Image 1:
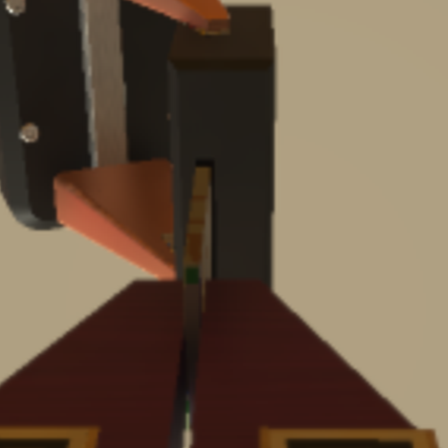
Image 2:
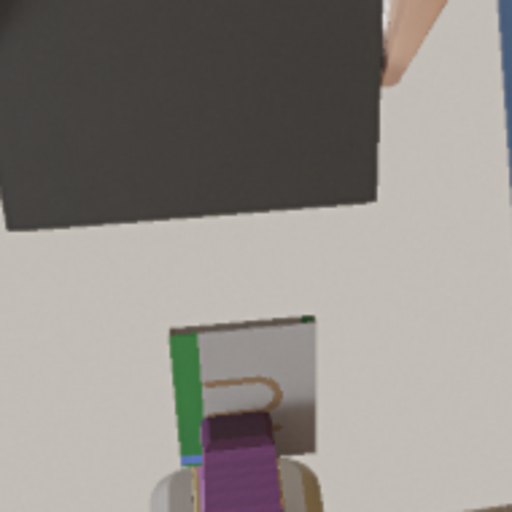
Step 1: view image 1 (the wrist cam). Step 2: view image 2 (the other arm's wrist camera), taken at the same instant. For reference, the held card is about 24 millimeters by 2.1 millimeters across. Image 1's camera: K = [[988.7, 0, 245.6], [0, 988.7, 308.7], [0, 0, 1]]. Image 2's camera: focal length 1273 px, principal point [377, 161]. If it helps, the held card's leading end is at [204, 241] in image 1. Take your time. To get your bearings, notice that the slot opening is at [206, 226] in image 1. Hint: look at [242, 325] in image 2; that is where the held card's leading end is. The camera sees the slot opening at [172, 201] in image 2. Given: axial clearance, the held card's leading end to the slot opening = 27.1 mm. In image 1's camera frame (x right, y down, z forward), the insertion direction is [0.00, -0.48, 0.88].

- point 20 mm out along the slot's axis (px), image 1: [201, 276]
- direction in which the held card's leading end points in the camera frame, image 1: [0.00, -0.48, 0.88]
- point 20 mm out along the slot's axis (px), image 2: [181, 301]
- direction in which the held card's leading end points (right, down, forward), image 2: [0.03, -0.81, -0.59]
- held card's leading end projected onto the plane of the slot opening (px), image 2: [235, 192]
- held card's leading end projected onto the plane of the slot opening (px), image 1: [210, 176]
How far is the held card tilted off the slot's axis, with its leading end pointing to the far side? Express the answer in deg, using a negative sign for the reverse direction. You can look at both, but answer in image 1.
0
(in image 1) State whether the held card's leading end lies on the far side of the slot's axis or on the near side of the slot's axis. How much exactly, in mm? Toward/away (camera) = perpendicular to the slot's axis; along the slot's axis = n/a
9.5 mm to the near side
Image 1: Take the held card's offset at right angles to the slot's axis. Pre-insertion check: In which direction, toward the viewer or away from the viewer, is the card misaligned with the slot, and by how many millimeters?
Toward the viewer, 9.5 mm
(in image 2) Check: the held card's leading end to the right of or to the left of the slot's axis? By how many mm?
9.5 mm right
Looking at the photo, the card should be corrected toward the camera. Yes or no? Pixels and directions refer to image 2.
Yes
